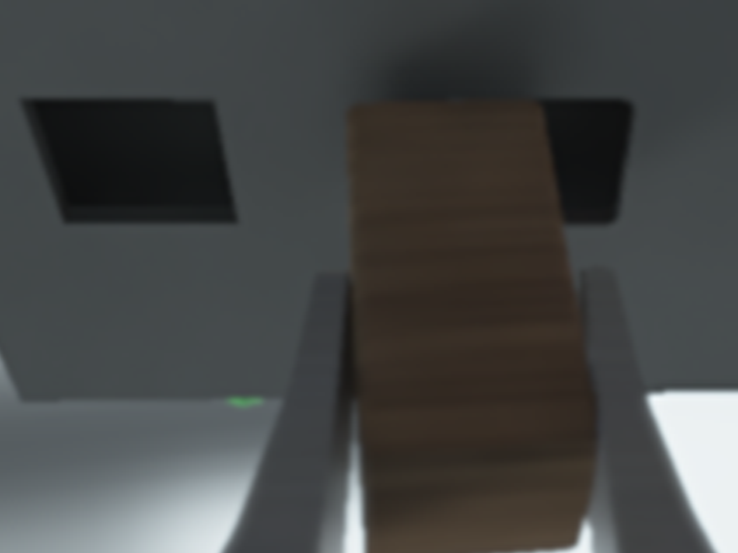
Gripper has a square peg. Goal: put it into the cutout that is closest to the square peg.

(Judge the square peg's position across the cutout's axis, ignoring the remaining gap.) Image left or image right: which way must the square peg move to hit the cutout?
Image right
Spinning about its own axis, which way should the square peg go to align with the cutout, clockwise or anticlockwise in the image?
It should go anticlockwise.
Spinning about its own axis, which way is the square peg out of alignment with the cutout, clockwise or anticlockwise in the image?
It's out clockwise.
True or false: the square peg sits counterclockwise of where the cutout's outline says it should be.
False.
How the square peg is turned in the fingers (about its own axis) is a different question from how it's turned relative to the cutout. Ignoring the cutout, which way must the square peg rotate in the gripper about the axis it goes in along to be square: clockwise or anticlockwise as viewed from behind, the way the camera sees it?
anticlockwise
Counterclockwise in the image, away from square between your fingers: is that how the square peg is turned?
No
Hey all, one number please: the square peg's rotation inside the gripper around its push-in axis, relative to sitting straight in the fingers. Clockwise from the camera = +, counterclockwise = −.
3°
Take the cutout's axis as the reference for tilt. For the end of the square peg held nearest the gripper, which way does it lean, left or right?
right
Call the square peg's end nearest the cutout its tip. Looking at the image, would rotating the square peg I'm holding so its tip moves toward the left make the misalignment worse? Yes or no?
Yes
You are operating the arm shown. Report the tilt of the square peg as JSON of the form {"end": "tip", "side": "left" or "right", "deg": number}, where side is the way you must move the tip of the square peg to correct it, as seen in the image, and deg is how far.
{"end": "tip", "side": "right", "deg": 5}
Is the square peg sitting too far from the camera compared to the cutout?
No
